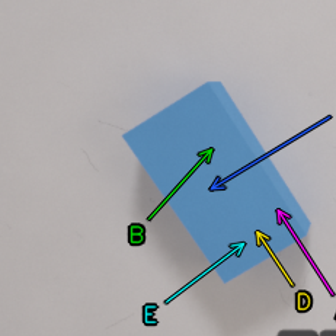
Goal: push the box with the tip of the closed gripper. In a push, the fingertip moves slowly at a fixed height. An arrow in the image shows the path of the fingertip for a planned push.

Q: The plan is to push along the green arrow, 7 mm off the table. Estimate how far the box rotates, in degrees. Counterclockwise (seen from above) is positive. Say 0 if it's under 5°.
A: -34
